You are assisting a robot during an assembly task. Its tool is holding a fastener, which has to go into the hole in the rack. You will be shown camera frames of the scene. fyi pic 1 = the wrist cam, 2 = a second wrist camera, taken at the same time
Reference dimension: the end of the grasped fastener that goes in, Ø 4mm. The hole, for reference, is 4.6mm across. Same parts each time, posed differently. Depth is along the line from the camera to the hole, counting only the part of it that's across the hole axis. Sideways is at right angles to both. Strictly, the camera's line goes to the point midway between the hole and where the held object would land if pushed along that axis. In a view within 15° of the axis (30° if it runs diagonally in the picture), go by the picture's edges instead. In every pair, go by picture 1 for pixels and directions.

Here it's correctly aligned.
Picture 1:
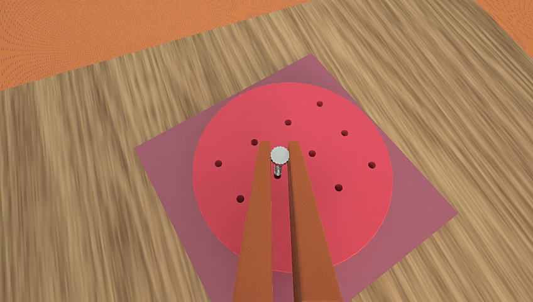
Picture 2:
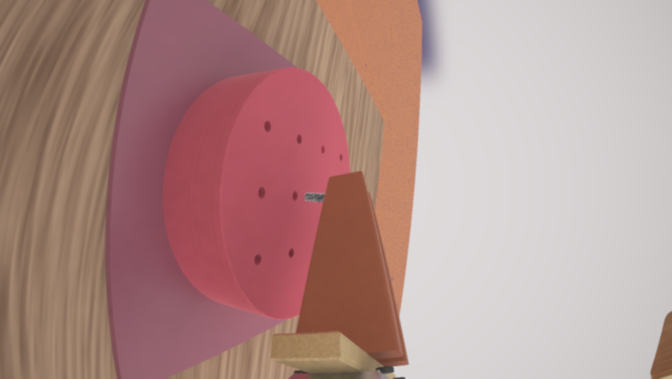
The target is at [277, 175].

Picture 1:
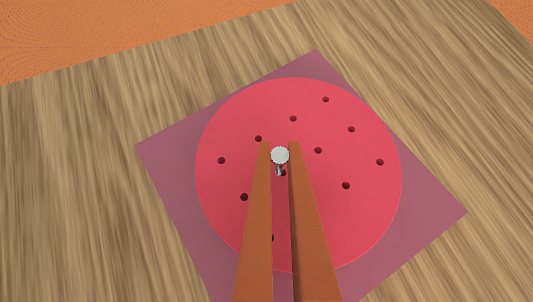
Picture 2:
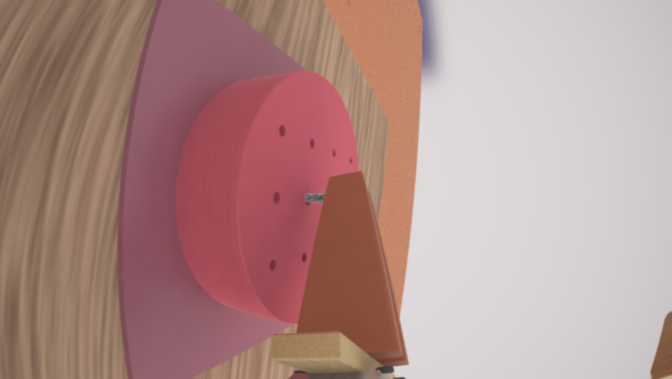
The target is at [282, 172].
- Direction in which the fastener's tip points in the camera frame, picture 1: [0.02, 0.39, 0.92]
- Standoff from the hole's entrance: 0.2 mm

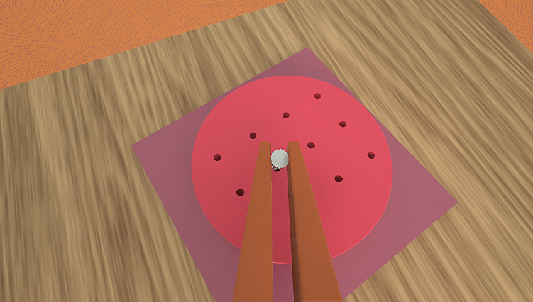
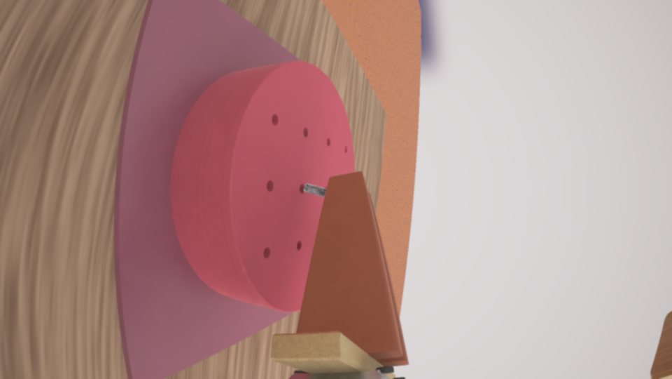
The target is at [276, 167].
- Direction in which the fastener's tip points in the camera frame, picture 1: [-0.06, 0.20, 0.98]
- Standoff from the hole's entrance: 2.5 mm

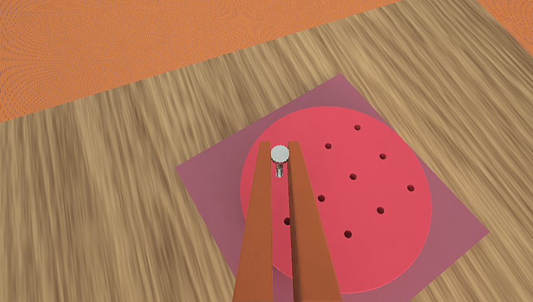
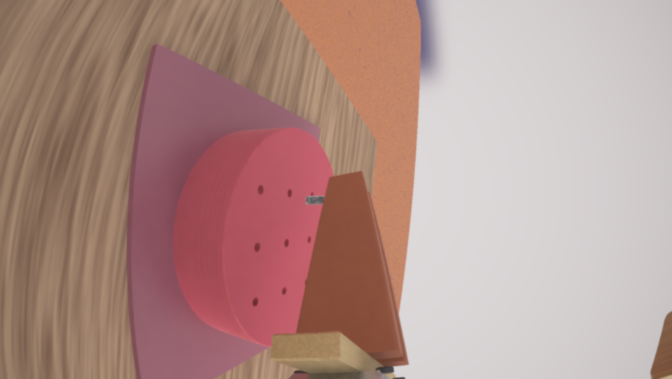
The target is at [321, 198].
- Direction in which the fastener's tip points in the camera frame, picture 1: [0.03, 0.45, 0.89]
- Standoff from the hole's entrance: 19.8 mm
